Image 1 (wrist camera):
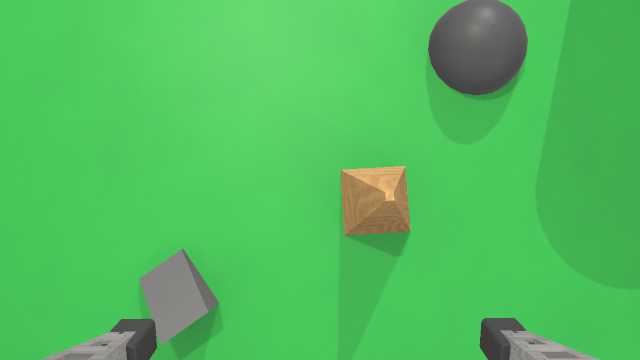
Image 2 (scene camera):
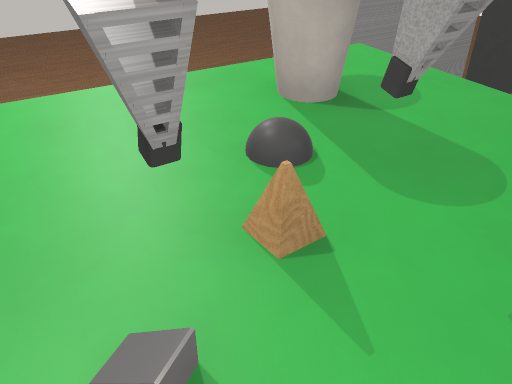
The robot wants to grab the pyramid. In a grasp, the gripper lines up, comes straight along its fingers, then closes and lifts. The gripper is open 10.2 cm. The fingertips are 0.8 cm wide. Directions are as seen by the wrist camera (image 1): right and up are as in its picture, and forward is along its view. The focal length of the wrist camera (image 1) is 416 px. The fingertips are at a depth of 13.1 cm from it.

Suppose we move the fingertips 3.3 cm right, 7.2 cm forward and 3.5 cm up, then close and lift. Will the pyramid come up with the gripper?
Yes.

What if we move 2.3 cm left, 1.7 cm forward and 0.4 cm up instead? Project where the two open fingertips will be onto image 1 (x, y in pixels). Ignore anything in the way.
(112, 304) and (398, 303)

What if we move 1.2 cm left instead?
(118, 334) and (442, 333)
